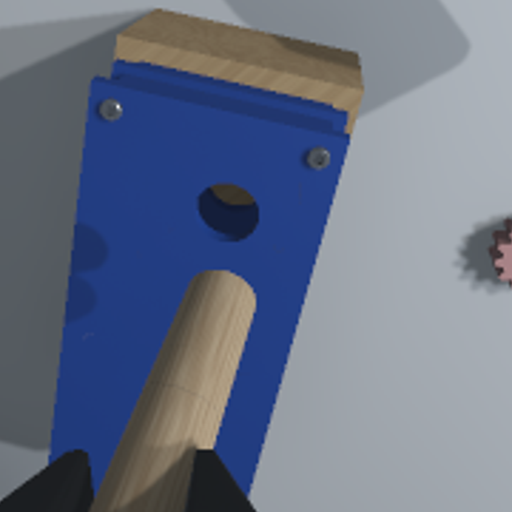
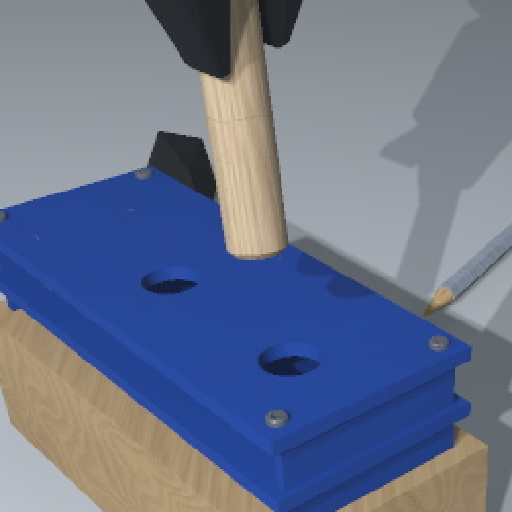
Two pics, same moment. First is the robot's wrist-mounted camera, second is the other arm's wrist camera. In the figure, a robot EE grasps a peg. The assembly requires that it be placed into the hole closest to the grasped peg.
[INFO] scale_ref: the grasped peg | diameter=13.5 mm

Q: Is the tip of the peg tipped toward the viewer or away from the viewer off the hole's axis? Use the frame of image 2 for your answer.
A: toward
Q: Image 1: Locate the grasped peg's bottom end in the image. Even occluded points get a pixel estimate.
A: [223, 292]
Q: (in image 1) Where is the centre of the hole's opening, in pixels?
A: [226, 213]
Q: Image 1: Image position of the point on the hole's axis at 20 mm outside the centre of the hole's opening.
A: [212, 256]
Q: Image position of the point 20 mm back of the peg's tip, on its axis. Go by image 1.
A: [194, 370]
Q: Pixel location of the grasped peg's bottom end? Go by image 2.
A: [258, 252]
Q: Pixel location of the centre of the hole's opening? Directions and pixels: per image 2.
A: [290, 358]
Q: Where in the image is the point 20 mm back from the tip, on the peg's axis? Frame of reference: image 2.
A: [245, 159]
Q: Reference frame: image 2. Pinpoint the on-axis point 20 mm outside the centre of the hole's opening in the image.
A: [283, 282]
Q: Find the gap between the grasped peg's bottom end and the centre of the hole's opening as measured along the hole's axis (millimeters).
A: 27.9
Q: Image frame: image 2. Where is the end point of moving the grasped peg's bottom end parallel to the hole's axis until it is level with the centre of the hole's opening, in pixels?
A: [270, 360]
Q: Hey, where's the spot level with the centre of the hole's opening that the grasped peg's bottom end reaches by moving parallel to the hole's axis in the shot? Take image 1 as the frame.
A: [241, 226]
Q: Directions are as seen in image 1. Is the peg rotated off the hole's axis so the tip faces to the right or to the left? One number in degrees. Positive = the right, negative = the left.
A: 3
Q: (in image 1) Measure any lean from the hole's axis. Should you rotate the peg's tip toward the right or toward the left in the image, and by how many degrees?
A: Toward the left, 3°
